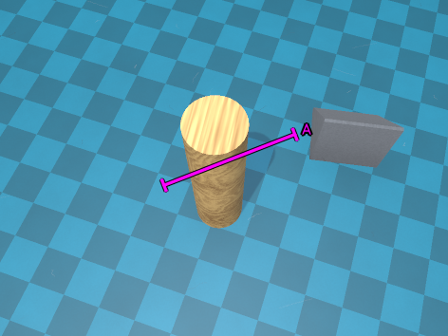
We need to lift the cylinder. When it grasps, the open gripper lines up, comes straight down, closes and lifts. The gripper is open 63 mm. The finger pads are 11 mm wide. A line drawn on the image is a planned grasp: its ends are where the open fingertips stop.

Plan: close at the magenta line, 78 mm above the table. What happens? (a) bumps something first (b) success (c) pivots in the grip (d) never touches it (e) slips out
b
